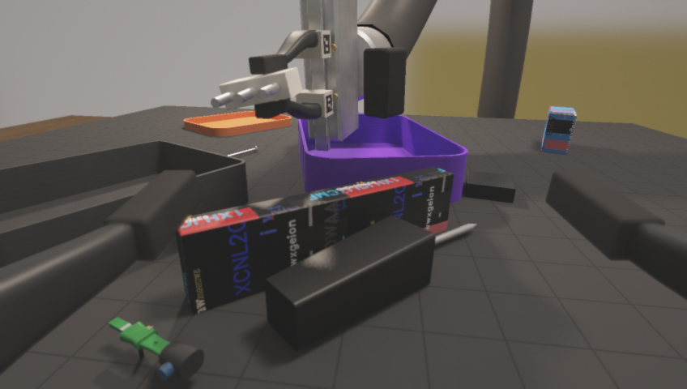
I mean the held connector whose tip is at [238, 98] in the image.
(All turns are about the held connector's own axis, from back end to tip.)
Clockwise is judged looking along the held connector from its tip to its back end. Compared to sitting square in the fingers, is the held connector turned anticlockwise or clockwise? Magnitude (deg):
Anticlockwise, 10°

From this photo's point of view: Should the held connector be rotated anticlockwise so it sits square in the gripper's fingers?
No

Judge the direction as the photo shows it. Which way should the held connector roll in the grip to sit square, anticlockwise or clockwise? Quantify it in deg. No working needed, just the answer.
Clockwise, 10°
